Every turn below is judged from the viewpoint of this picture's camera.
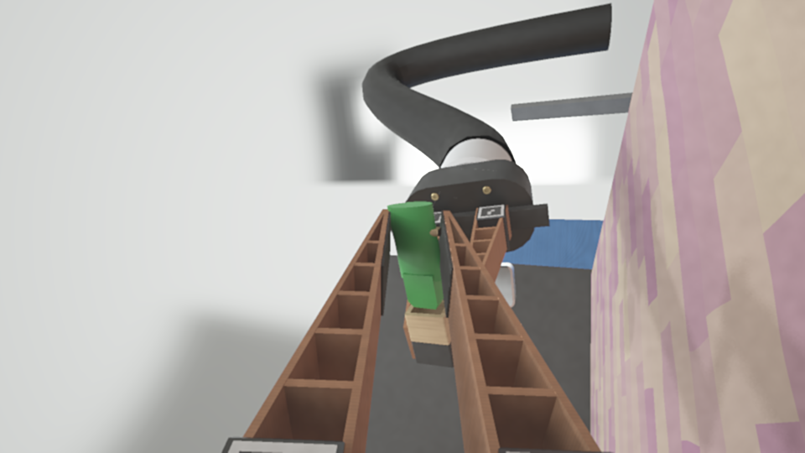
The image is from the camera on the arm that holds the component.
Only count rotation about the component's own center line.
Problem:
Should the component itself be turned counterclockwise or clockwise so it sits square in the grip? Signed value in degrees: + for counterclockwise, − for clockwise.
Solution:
+28
